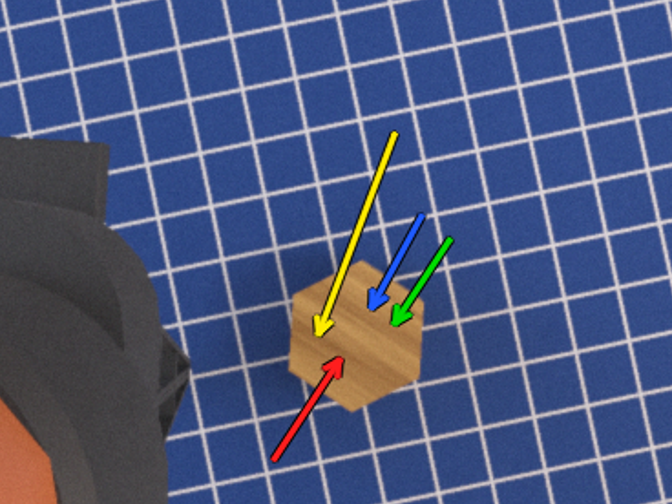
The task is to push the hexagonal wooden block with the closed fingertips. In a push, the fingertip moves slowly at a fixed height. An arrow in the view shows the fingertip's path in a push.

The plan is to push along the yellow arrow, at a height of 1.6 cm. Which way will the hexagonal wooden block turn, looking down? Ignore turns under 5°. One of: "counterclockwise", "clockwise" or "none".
counterclockwise
